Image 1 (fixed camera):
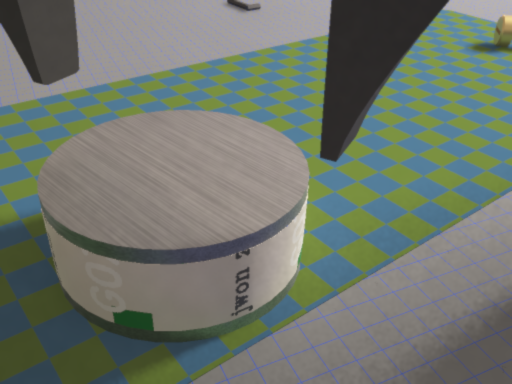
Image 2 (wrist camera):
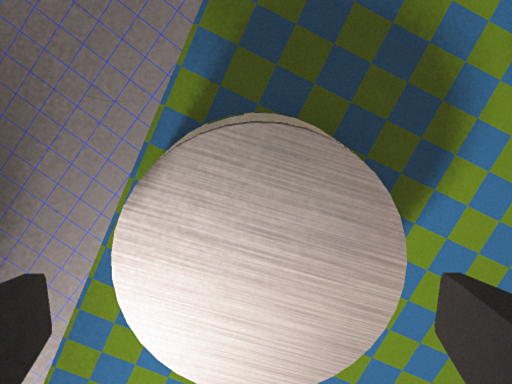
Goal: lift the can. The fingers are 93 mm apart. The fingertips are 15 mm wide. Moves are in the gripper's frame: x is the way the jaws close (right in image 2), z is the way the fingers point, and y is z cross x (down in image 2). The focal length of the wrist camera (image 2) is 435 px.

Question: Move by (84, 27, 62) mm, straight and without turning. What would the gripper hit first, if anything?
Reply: The can

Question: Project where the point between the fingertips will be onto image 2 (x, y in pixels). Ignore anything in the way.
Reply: (455, 284)

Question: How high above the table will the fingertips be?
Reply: -6 mm
